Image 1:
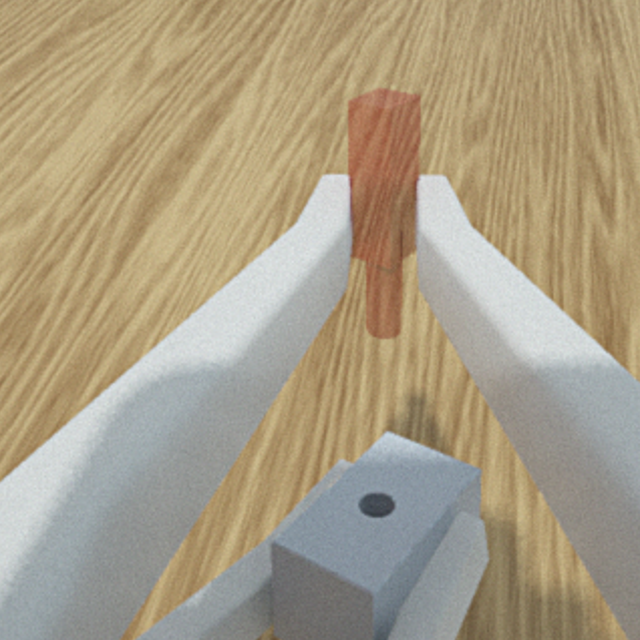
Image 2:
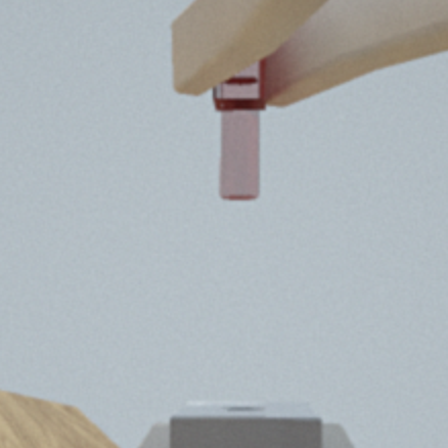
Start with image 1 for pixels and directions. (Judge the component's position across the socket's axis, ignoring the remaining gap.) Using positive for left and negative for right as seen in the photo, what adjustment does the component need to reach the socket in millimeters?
+1.0 mm
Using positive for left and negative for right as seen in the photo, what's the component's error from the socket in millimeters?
-1.0 mm
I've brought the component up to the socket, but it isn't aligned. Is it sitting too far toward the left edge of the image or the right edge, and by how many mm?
The right edge, 1.0 mm
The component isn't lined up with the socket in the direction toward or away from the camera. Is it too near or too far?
Too far
